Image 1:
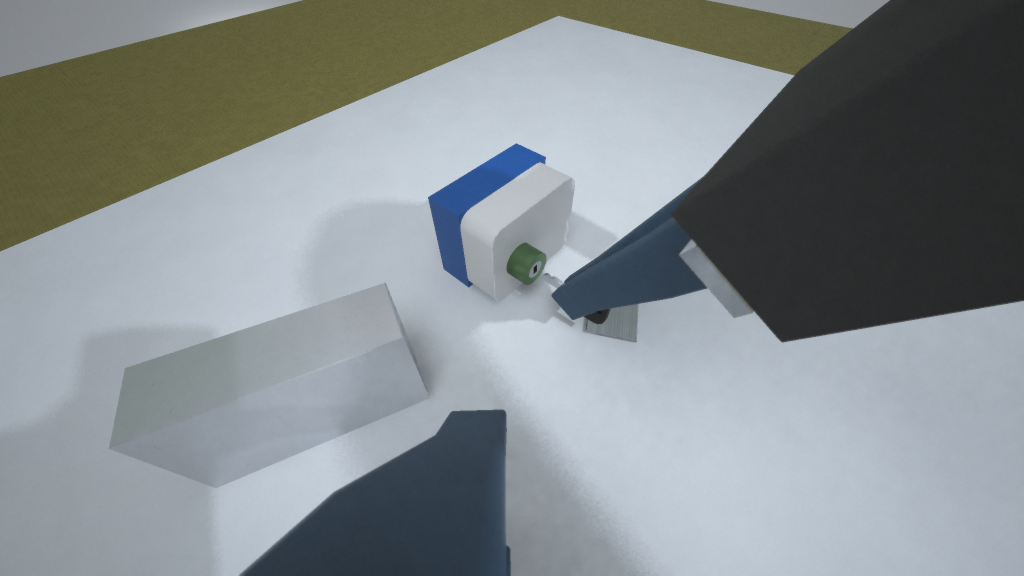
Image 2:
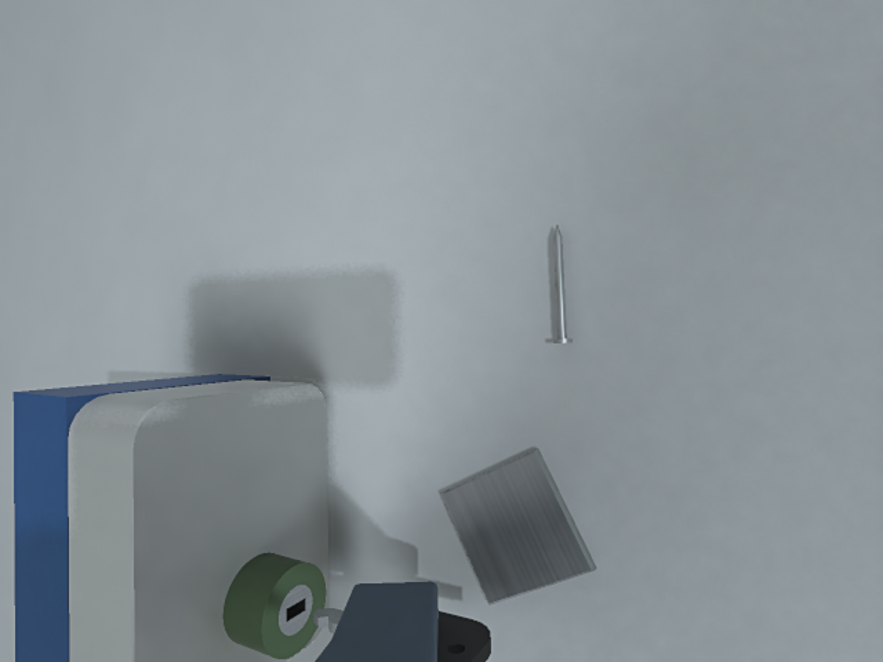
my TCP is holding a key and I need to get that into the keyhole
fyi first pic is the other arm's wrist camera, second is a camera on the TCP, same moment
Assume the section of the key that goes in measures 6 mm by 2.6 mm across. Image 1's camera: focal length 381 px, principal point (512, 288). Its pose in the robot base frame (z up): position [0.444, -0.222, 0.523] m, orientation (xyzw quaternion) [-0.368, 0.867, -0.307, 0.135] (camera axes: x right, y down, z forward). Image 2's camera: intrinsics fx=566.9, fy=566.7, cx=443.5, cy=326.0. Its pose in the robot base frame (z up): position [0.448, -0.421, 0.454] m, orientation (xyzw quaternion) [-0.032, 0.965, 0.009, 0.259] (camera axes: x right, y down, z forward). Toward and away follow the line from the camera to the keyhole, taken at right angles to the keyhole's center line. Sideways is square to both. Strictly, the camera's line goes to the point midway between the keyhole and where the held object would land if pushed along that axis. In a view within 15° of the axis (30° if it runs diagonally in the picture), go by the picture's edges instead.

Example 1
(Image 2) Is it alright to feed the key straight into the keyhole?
Yes. It's lined up and straight, so slide it straight in.

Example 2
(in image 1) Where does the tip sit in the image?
(543, 275)

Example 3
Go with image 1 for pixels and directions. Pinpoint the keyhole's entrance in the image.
(535, 269)

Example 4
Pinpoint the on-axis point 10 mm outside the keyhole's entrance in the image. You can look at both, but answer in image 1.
(547, 277)

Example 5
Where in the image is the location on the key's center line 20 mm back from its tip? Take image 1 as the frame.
(570, 291)

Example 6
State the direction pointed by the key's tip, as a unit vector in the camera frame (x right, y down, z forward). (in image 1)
[-0.76, -0.50, 0.41]

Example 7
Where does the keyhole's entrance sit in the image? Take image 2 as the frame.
(296, 609)

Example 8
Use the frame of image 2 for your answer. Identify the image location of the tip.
(316, 615)

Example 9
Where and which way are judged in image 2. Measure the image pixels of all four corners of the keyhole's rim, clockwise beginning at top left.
(286, 609), (305, 597), (305, 610), (286, 622)

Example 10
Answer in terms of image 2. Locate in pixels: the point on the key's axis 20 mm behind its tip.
(380, 634)

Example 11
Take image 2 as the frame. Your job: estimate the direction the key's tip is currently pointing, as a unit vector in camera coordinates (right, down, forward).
[-0.87, 0.03, 0.50]

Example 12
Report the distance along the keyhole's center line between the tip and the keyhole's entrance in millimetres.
7 mm

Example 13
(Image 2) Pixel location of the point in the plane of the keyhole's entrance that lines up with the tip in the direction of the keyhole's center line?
(296, 609)

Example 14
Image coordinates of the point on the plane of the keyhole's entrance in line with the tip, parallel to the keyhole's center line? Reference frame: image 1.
(535, 269)
